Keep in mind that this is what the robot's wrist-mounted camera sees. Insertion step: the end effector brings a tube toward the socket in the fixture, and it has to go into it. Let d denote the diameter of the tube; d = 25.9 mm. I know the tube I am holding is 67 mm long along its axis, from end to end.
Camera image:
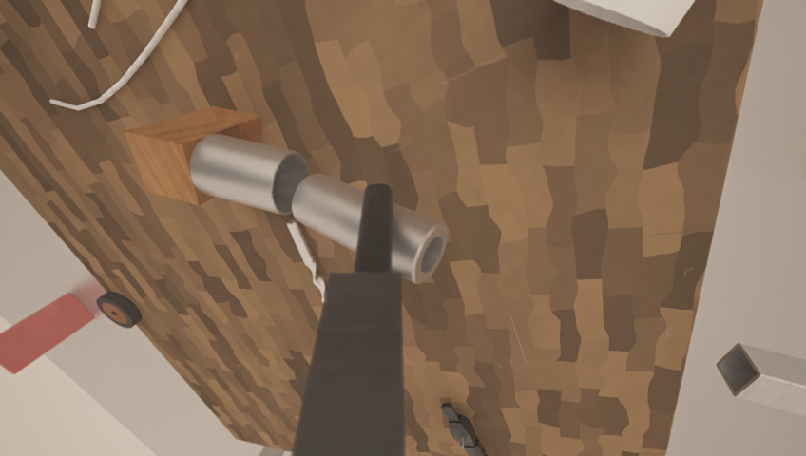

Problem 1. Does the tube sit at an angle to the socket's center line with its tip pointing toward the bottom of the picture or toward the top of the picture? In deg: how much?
Up, 8°
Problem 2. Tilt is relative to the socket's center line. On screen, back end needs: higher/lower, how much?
Higher, 8°
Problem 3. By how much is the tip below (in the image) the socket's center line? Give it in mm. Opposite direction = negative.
4.6
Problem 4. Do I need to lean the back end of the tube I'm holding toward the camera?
No.
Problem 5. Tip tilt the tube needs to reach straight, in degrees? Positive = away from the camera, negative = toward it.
-17°
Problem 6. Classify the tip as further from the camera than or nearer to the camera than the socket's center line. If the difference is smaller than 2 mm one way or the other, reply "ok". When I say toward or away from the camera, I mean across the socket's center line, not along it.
Further
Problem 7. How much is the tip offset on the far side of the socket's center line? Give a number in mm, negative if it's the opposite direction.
4.8
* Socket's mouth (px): (291, 184)
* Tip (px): (314, 199)
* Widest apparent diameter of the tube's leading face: 53 px
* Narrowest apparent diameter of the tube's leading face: 38 px
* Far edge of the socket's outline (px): (305, 187)
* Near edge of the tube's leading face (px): (294, 193)
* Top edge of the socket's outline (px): (298, 155)
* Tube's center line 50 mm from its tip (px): (397, 238)
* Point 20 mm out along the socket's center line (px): (329, 193)
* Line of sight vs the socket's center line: 59°
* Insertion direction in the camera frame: [-0.95, -0.25, 0.18]
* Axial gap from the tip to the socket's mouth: 10.6 mm
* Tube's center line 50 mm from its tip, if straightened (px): (413, 224)
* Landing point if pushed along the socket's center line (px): (294, 194)
